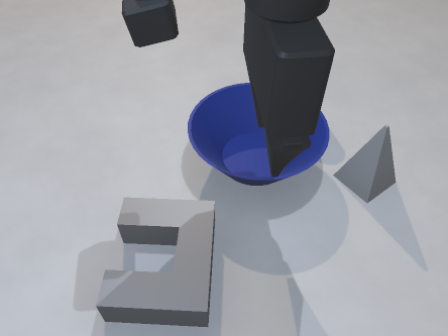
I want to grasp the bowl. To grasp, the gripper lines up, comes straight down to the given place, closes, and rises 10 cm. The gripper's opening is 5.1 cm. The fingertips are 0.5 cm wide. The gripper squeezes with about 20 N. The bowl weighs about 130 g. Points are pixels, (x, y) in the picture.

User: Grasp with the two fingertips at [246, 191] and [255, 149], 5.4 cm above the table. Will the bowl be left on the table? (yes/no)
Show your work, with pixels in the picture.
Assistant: Way in: clear.
Between the pads: nothing. They close 0.5 cm short of it.
Answer: yes
